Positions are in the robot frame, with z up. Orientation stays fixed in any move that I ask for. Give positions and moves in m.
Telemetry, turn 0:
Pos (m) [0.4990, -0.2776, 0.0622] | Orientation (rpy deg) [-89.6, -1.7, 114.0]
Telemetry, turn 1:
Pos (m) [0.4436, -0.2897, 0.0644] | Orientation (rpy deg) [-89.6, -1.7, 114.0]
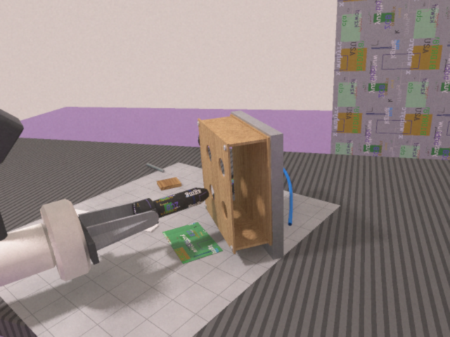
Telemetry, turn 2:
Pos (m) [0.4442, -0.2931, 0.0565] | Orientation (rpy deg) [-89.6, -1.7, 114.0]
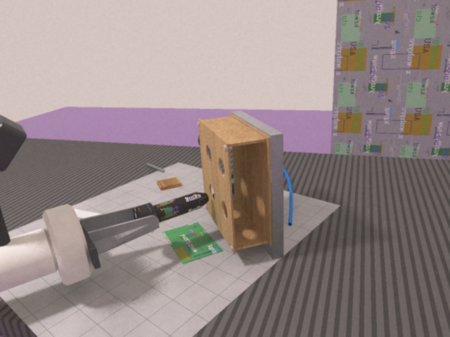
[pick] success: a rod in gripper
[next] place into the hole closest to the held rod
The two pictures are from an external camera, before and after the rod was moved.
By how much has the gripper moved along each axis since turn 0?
[-0.0548, -0.0155, -0.0057]
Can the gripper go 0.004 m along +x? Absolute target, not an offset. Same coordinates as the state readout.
[0.4482, -0.2931, 0.0565]
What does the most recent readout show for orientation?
[-89.6, -1.7, 114.0]
